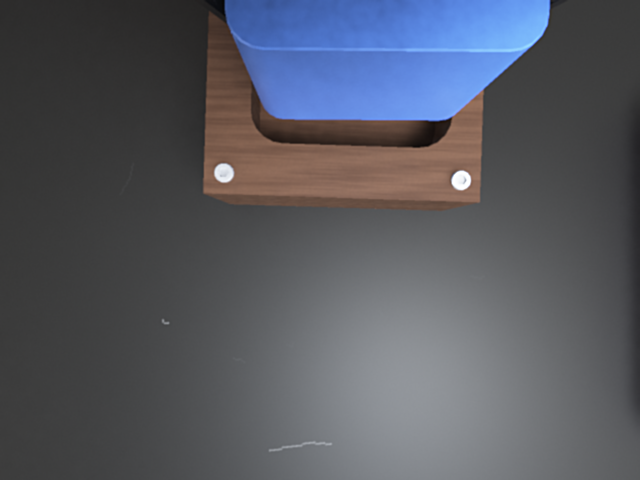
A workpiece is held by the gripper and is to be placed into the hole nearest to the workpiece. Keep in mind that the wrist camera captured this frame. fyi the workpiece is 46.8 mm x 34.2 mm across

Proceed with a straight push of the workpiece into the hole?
Yes. It's lined up and straight, so push it straight in.
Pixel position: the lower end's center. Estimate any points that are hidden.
(362, 45)
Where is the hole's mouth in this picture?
(353, 68)
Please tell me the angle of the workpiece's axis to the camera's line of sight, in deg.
25.8
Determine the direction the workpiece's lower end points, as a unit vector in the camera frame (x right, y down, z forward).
[0.00, -0.01, 1.00]
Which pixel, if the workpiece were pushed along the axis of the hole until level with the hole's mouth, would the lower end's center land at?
(356, 69)
